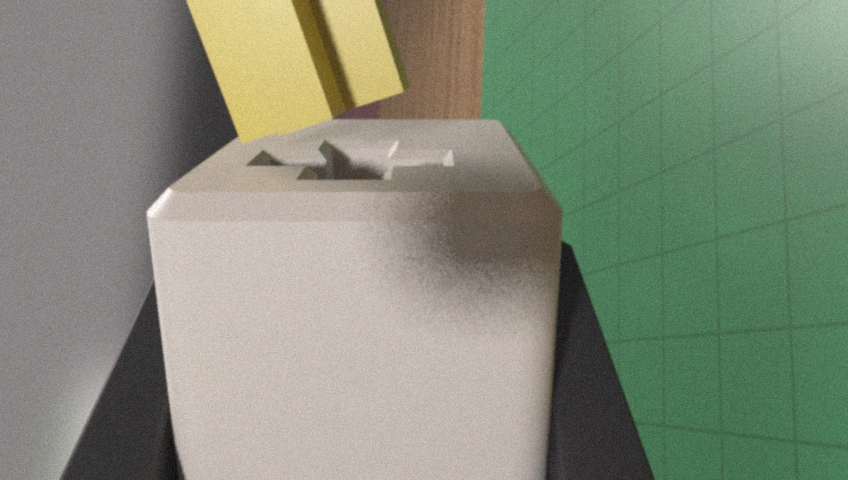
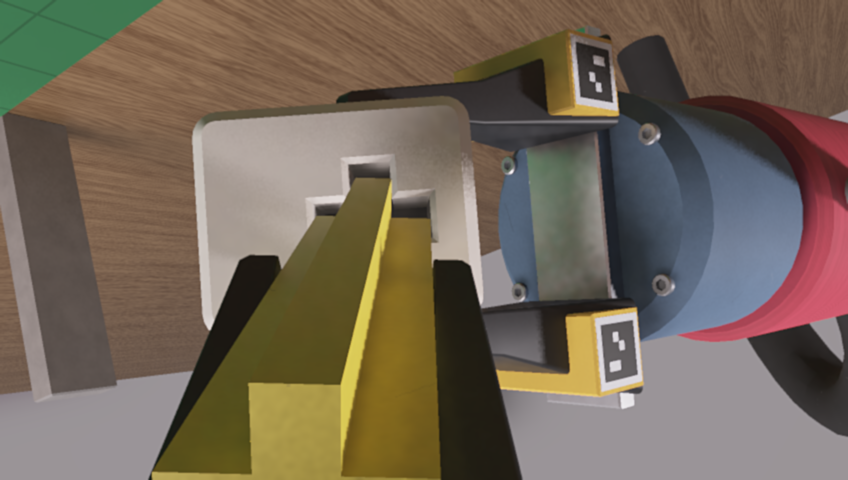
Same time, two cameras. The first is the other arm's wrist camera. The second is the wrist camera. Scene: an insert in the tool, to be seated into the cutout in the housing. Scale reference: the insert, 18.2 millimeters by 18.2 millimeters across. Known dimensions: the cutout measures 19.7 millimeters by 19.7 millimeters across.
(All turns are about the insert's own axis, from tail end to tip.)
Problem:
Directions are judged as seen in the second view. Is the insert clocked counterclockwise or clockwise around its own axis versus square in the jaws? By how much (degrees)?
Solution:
0 degrees
